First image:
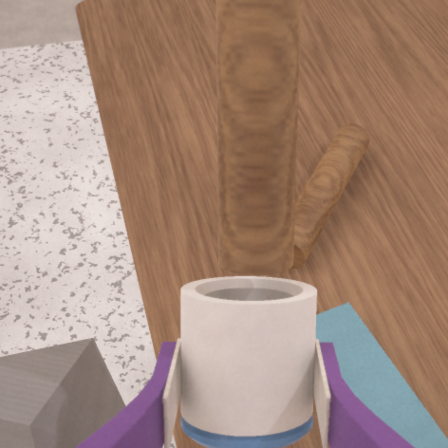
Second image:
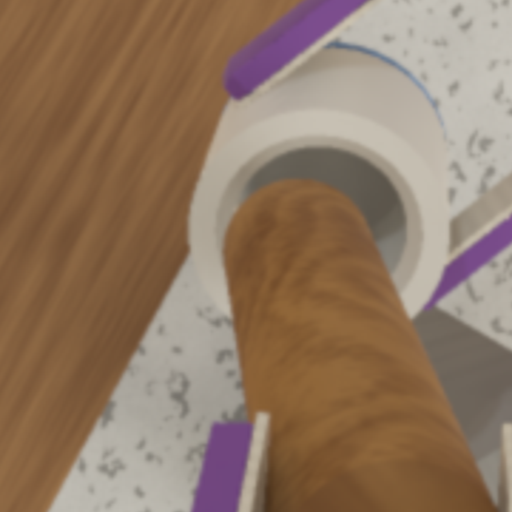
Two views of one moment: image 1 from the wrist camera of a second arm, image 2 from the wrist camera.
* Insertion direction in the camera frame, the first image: [-0.03, 0.99, 0.16]

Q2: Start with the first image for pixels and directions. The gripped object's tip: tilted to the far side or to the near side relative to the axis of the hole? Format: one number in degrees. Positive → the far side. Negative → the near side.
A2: +10

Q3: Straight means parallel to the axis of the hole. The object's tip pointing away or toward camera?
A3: away
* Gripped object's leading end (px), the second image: (297, 251)
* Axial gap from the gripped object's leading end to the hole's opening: 5.8 mm
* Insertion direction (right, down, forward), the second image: [-0.06, -0.33, 0.94]
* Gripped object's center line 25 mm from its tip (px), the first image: (257, 151)
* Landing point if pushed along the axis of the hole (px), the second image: (300, 233)
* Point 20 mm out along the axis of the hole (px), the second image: (309, 297)
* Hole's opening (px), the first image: (249, 288)
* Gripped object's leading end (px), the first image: (256, 262)
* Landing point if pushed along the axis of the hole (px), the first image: (255, 287)
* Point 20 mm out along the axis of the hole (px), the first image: (250, 199)
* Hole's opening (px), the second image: (319, 234)

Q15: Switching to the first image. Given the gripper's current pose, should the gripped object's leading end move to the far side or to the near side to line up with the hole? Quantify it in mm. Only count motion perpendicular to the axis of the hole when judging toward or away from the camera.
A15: Near side, 1.7 mm

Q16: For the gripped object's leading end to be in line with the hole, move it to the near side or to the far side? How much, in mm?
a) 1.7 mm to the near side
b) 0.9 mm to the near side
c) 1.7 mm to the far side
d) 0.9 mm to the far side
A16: a
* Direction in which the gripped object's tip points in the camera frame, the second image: [-0.21, -0.23, 0.95]
